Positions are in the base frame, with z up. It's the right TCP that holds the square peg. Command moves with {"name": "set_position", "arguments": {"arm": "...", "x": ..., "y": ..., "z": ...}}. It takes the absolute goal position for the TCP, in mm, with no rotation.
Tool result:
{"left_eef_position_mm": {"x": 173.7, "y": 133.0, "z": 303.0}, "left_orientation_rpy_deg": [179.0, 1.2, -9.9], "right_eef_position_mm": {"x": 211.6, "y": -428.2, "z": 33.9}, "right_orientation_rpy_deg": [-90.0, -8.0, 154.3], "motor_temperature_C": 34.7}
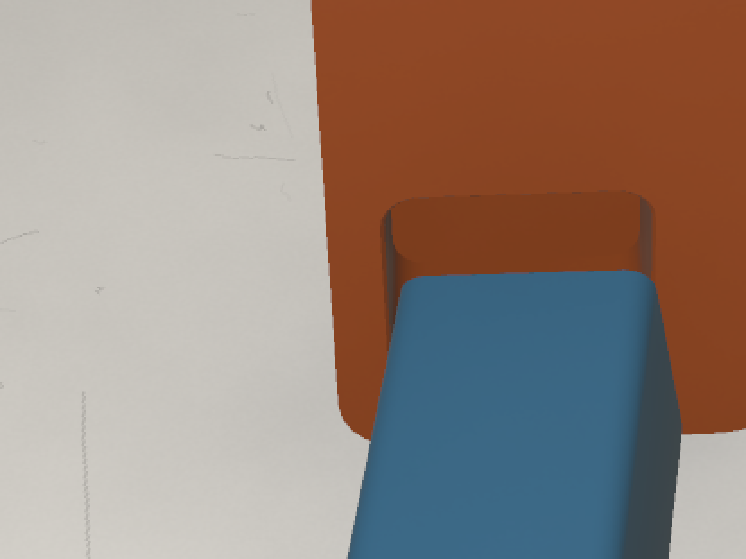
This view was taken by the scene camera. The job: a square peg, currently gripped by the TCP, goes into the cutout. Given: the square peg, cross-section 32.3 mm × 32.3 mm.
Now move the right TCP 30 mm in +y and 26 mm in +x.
{"name": "set_position", "arguments": {"arm": "right", "x": 237.6, "y": -398.2, "z": 33.9}}
